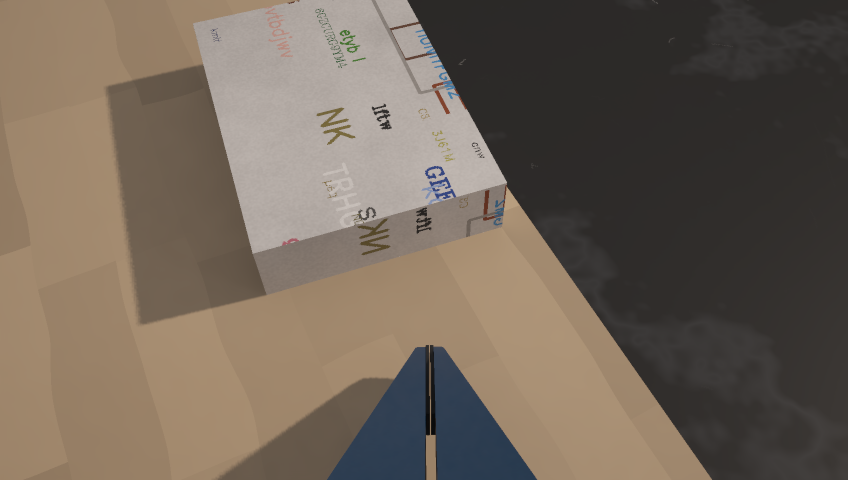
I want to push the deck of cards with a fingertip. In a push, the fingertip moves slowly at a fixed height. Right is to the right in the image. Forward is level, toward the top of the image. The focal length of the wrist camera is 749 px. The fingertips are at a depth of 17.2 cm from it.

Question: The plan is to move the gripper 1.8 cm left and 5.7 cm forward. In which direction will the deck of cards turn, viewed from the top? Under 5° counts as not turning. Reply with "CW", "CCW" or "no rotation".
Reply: no rotation
